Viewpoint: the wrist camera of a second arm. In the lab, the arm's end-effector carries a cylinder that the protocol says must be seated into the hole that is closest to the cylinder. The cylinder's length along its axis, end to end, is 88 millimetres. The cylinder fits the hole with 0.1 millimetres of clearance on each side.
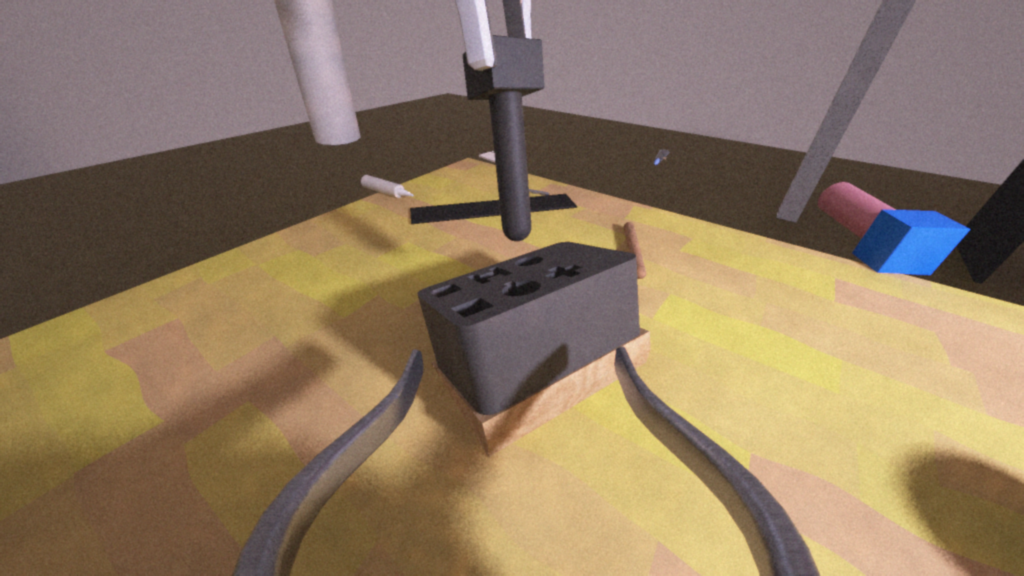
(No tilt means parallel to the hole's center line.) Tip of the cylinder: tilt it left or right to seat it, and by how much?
Right by 4.4°
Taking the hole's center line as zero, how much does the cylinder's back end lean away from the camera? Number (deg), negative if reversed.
2.0
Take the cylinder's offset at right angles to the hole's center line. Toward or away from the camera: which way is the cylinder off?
Toward the camera
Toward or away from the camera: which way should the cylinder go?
Away from the camera
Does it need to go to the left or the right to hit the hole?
right
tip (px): (518, 241)
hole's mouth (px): (529, 261)
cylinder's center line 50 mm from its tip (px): (508, 138)
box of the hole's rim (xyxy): [514, 256, 543, 266]
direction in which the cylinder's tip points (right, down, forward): [0.09, 0.94, 0.32]
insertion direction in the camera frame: [0.17, 0.92, 0.35]
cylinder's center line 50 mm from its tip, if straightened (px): (500, 139)
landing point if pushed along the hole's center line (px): (521, 264)
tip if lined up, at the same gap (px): (525, 238)
